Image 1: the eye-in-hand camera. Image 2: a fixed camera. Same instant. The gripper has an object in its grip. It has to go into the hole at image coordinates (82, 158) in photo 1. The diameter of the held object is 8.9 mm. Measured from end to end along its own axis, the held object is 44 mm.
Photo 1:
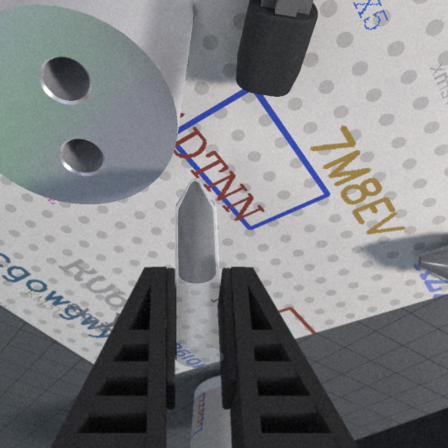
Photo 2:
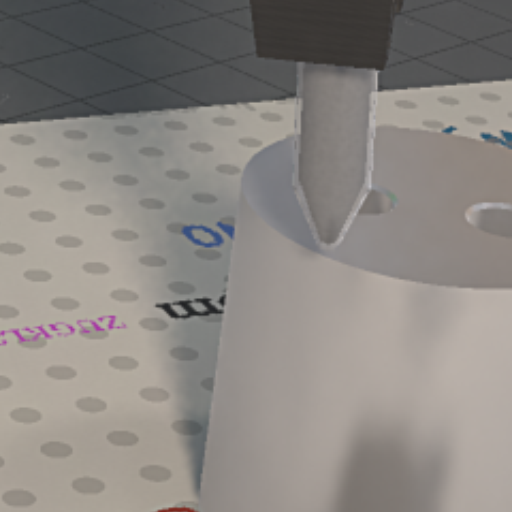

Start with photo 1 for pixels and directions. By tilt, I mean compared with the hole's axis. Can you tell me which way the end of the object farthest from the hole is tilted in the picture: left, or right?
Right
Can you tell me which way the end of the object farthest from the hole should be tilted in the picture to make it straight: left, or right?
Left
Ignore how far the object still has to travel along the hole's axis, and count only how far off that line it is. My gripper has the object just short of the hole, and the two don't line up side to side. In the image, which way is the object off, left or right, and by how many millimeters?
Right, 25.9 mm
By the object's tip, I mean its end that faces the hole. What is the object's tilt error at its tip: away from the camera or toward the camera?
The tip is off by 3.1° toward the camera.
